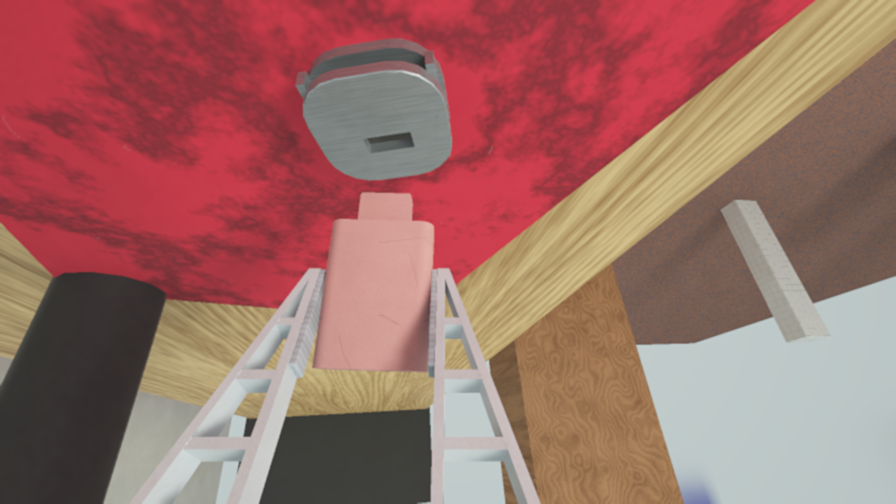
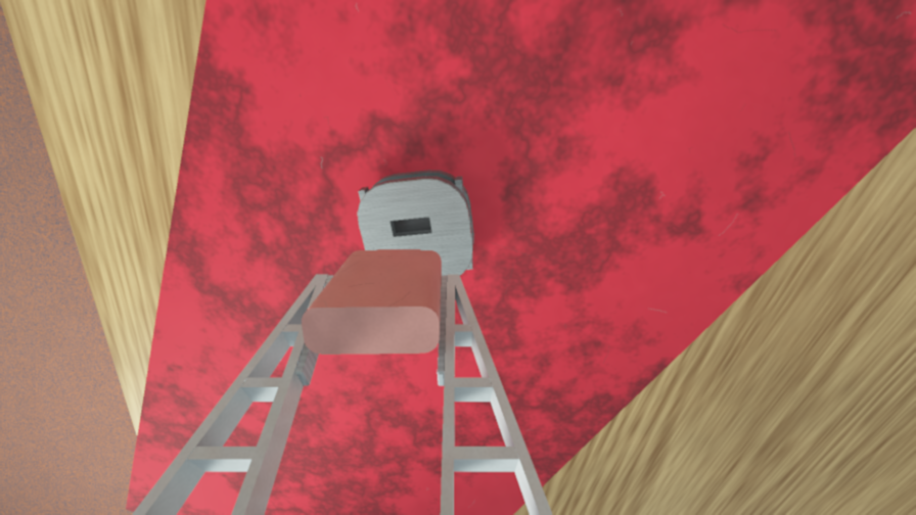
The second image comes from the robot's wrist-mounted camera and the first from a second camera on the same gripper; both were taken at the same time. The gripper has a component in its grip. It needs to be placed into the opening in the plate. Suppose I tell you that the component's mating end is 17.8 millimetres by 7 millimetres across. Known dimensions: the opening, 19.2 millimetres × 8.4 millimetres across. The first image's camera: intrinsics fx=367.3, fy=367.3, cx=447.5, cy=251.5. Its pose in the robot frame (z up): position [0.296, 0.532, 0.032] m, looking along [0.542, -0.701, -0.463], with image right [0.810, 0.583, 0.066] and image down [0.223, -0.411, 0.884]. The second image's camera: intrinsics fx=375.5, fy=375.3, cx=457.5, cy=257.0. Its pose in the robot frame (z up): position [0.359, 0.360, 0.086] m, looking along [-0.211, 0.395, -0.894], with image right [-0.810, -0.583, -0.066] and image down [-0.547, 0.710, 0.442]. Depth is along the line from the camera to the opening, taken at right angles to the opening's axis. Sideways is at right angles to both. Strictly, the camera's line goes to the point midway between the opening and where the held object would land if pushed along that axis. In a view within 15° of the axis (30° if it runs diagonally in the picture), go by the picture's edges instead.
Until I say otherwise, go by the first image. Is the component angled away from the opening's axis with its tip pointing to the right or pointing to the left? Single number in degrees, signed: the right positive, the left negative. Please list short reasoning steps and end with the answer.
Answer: Tip at (387, 197)
50 mm back along its center line: (374, 337)
If it were straight, that would be at (386, 333)
The difference has a component of 11.9 px to the left
At about 3.29 px/mm, that's 11.9 / 3.29 = 3.6 mm
Its back end leans asin(3.6 / 50) = 4° that way, so its tip points to the right
=> 4
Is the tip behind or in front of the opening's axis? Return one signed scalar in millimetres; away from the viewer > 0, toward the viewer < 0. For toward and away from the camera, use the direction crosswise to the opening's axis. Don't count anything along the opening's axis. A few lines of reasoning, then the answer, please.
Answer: The first image: tip at (387, 197), opening at (389, 143)
The second image: tip at (399, 257), opening at (411, 227)
Let g be the gap along the axis, d the offset away from the first image's camera, and s the offset to the right in the first image
s ≈ -0.4 mm
In the first image it looks 19.0 mm out along the axis: 0.72 g + 0.7 d = 19.0
In the second image it looks 13.1 mm out along the axis: 0.41 g - 0.87 d + 0.28 s = 13.1
Solving: g = 28.2 mm, d = -1.9 mm
=> -1.9
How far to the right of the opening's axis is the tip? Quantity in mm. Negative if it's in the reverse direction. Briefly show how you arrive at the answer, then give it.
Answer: Tip at (387, 197), opening at (389, 143)
Gap along the axis ≈ 28.4 mm
Pushed straight in, it lands at (388, 139)
Its miss has a component of 1.1 px to the left
Scale that way ≈ 2.53 px/mm
Offset = 1.1 / 2.53 = 0.4 mm
=> -0.4
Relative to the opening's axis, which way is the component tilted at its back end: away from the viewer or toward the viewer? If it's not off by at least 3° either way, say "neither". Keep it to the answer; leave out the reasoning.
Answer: Away
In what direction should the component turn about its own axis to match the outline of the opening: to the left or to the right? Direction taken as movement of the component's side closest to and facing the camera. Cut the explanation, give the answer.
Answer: Left
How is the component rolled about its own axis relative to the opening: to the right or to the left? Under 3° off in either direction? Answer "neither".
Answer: Right
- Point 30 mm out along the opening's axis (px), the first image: (388, 204)
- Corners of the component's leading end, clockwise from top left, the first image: (362, 192), (410, 193), (411, 202), (366, 201)
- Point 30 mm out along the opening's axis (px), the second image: (397, 254)
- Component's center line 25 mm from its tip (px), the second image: (390, 280)
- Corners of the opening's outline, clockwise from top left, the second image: (389, 220), (429, 216), (432, 233), (393, 237)
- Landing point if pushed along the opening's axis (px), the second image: (411, 230)
